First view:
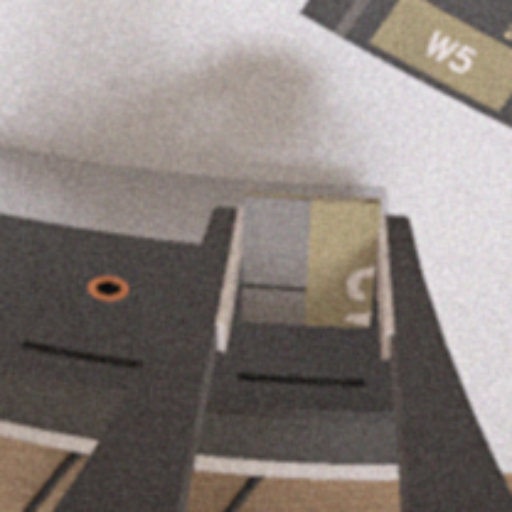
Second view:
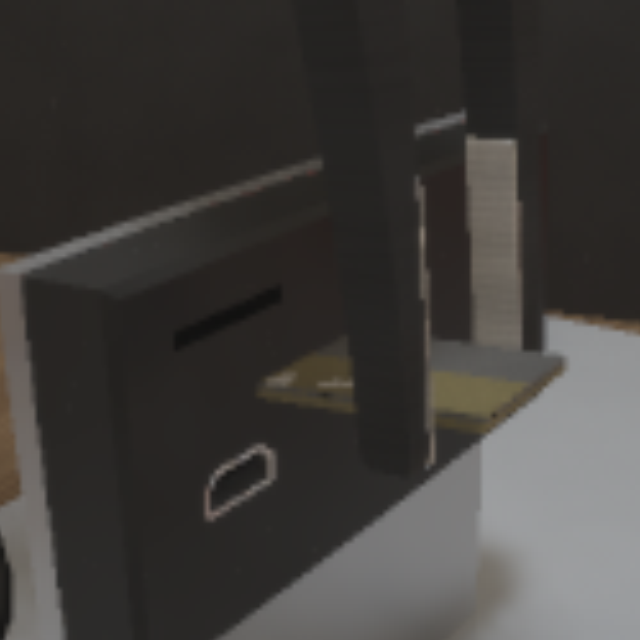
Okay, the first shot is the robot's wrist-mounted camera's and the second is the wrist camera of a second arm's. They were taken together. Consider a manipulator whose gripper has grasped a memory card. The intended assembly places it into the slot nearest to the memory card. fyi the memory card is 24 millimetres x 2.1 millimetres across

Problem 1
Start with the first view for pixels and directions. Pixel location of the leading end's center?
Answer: (305, 322)

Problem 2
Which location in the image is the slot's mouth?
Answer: (301, 380)

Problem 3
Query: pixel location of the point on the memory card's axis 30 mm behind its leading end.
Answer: (311, 207)

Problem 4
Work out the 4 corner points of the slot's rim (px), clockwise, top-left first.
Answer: (238, 372), (364, 378), (365, 386), (237, 380)

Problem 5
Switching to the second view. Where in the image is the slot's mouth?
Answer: (230, 316)

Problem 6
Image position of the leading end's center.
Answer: (310, 361)

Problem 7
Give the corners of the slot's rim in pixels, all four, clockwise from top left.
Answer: (173, 332), (281, 283), (282, 301), (175, 351)

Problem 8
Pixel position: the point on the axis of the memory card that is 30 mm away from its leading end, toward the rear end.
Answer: (514, 390)

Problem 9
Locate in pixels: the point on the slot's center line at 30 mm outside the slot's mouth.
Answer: (420, 353)

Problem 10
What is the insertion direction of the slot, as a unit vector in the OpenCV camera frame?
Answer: [-0.77, -0.22, 0.60]

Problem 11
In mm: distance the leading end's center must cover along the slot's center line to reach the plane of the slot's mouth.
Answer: 13.0 mm

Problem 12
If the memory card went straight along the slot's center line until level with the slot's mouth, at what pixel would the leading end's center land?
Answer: (232, 345)

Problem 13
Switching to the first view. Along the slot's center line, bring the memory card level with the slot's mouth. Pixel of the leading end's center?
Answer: (301, 367)

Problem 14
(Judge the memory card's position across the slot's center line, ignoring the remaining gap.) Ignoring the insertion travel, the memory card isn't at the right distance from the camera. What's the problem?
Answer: It's too far from the camera.

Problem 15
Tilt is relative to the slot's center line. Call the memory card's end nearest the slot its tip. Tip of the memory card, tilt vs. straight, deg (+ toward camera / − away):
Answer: -4°

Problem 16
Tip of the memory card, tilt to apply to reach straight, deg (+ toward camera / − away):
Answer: 4°
